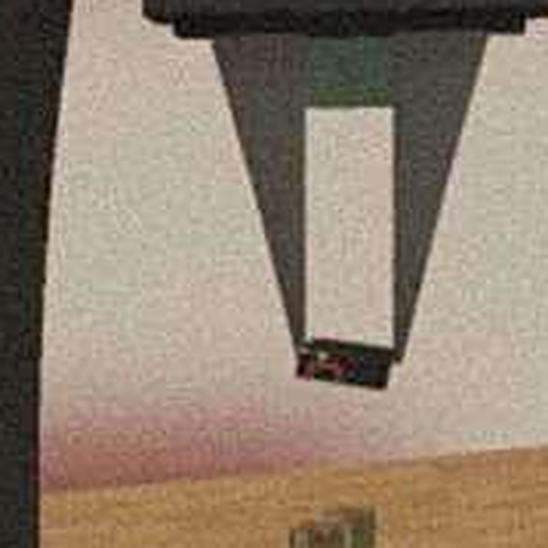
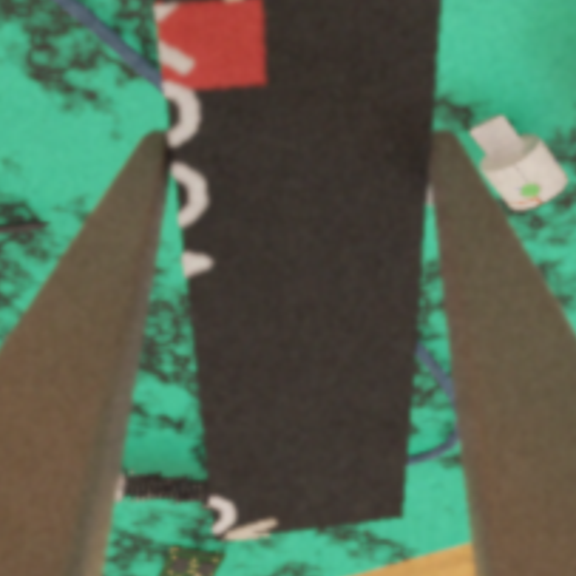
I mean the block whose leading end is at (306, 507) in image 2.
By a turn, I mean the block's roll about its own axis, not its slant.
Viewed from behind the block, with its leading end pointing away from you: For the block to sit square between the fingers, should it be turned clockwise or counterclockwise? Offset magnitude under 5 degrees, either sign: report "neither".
Clockwise
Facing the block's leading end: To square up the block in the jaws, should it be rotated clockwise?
No
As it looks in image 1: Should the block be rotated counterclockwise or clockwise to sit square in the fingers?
Counterclockwise
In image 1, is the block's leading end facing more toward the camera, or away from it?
Toward
